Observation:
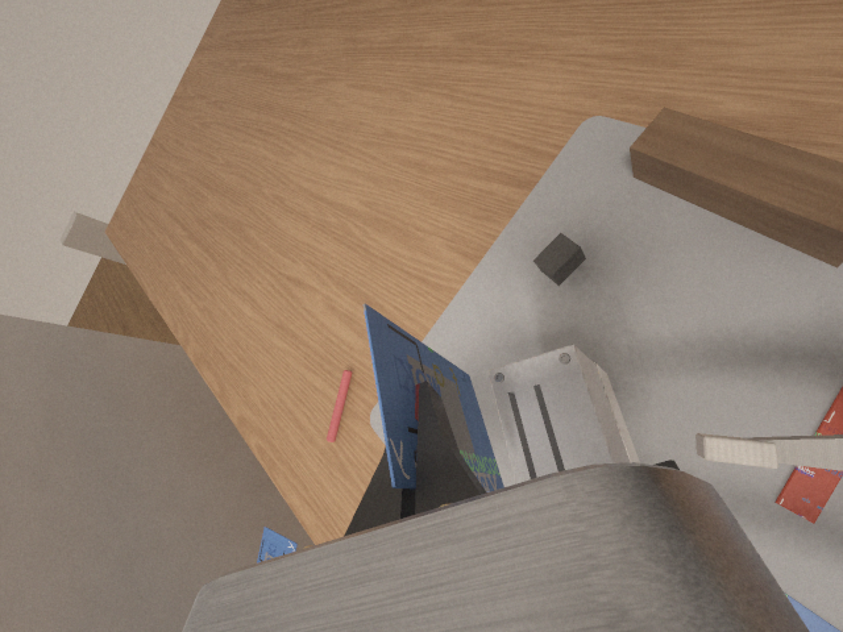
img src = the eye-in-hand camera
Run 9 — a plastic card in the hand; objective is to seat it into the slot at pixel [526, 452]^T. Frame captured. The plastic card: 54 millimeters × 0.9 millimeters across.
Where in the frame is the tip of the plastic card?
(485, 429)

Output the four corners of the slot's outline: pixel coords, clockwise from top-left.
(507, 392), (513, 391), (548, 520), (541, 521)

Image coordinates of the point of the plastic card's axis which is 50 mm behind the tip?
(435, 408)

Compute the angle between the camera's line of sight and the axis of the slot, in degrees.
17°

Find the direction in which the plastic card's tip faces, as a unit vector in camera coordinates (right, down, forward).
[0.48, 0.39, 0.79]

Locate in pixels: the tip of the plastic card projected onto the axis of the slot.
(517, 454)

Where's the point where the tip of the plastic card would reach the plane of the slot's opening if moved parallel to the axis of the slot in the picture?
(496, 429)

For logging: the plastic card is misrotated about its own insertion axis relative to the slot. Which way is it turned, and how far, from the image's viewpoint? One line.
counterclockwise 7 degrees

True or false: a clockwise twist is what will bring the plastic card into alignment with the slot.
True

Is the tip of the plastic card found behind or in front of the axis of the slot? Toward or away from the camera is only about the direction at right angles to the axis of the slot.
behind

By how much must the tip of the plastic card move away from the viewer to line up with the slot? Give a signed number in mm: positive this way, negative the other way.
-13

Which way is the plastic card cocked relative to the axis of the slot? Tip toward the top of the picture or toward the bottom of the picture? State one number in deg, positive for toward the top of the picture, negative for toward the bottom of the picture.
-8

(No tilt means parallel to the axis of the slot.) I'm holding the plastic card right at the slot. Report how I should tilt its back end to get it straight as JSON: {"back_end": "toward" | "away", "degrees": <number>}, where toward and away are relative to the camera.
{"back_end": "away", "degrees": 4}

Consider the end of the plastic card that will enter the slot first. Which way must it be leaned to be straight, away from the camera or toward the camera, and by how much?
Toward the camera, 4°
